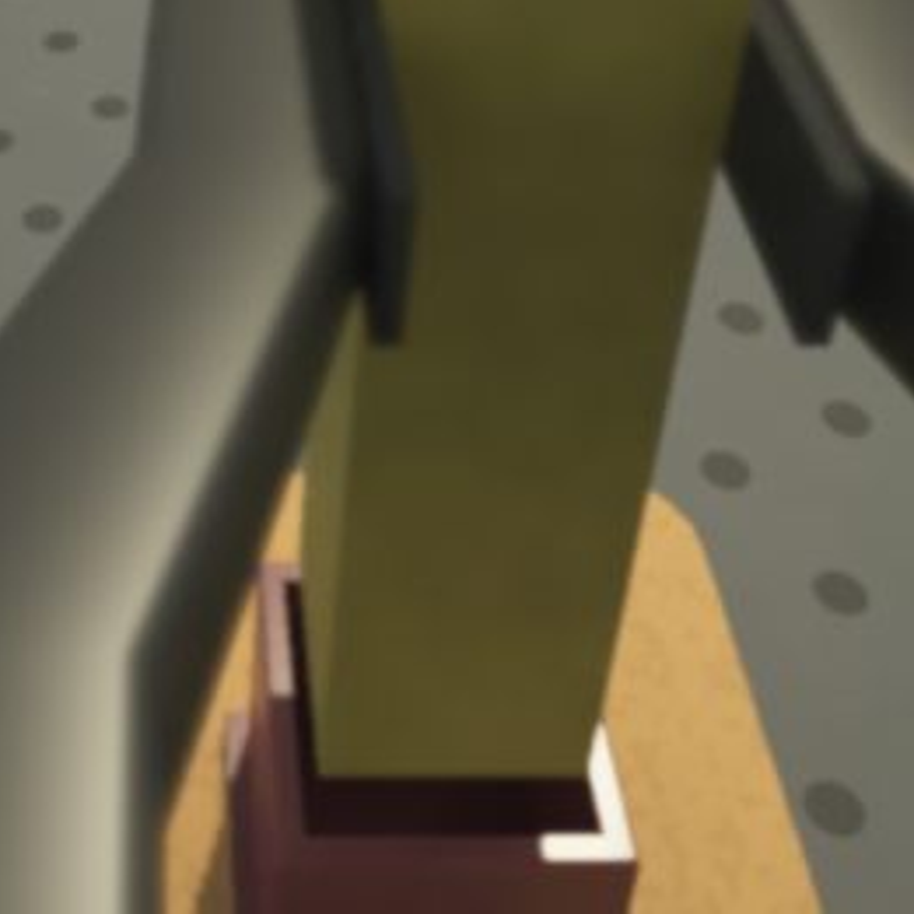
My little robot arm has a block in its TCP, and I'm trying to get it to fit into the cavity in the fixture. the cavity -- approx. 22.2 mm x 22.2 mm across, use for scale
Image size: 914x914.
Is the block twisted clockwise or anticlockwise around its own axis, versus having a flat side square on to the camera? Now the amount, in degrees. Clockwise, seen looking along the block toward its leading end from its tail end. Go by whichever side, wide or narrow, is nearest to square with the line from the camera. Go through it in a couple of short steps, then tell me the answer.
Across its leading end, its midline runs from (308, 659) to (561, 659)
Square to the camera, that would run from (309, 631) to (563, 688)
So it's rolled about 15° anticlockwise
Final answer: anticlockwise, 15°

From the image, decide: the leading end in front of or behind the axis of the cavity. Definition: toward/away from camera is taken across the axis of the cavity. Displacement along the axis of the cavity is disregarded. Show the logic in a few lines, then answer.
Leading end at (434, 659), cavity at (433, 699)
Gap along the axis ≈ 9.1 mm
Pushed straight in, it lands at (424, 735)
Its miss has a component of 37.0 px toward the viewer
Scale that way ≈ 11.41 px/mm
Offset = 37.0 / 11.41 = 3.2 mm
Final answer: in front

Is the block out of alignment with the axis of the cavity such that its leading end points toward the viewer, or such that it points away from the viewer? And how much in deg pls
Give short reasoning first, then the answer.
Leading end at (434, 659)
50 mm back along its center line: (504, 134)
If it were straight, that would be at (503, 132)
The difference has a component of 2.4 px toward the viewer
At about 10.19 px/mm, that's 2.4 / 10.19 = 0.2 mm
Its tail end leans asin(0.2 / 50) = 0° that way
Final answer: 0°
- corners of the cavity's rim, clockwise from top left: (282, 580), (546, 580), (606, 836), (303, 836)
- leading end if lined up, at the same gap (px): (443, 624)
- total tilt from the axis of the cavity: 0°
